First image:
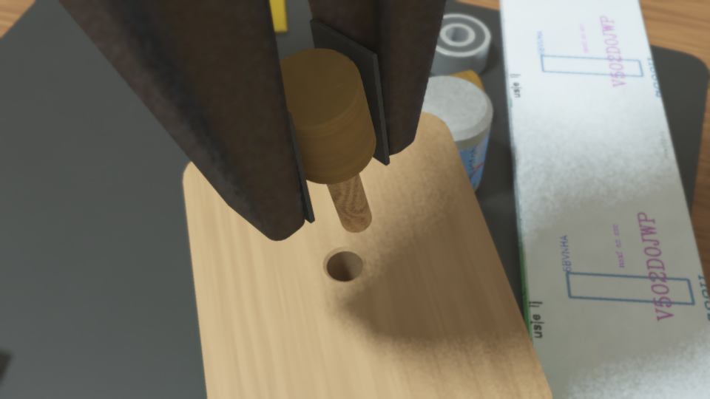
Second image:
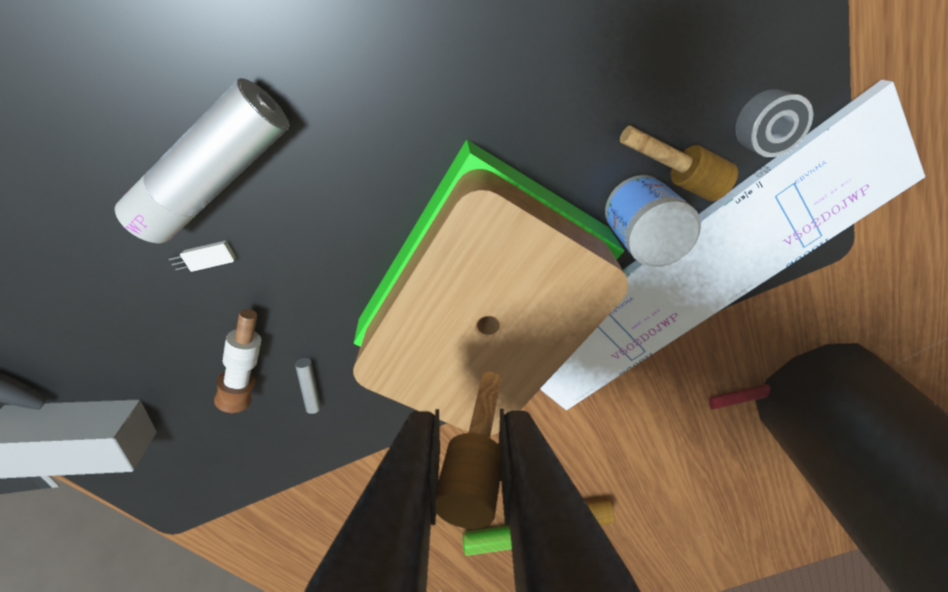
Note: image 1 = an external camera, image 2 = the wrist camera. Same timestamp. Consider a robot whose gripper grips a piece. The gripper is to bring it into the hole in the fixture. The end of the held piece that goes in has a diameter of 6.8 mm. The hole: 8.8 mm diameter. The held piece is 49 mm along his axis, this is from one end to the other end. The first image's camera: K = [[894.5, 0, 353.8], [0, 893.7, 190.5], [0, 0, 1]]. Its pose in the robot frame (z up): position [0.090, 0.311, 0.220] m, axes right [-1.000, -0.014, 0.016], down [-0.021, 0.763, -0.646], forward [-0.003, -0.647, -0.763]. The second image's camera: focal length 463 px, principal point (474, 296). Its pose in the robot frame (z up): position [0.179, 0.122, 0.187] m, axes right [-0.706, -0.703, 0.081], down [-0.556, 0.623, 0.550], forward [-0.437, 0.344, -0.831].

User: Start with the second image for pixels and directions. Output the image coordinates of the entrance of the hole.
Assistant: (488, 326)

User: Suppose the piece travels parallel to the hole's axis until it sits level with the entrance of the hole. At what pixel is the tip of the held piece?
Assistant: (488, 339)

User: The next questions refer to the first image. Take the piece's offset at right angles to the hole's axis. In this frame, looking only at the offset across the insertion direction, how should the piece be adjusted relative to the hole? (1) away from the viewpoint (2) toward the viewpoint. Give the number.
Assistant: 1

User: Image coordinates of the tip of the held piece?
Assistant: (356, 218)

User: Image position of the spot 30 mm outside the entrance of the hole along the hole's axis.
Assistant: (335, 183)

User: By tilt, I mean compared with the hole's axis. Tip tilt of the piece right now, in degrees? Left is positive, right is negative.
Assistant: -6°

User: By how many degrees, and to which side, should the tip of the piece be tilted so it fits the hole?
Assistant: 6° to the left

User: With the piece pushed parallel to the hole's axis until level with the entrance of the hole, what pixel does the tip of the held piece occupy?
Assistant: (361, 278)

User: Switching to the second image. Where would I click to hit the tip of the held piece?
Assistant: (491, 378)

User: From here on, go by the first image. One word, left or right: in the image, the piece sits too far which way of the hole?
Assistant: right

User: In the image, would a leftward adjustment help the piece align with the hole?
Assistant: Yes

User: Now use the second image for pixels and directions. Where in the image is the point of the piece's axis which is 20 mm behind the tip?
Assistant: (481, 424)

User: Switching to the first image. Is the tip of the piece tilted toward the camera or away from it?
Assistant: away

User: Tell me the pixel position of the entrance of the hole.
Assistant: (344, 264)

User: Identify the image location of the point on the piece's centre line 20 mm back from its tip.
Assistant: (340, 172)

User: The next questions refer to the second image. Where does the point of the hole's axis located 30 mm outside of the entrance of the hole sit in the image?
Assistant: (492, 379)

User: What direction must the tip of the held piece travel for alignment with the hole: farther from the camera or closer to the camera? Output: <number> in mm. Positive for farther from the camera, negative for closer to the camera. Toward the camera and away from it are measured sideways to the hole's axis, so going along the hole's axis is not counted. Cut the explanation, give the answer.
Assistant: -6
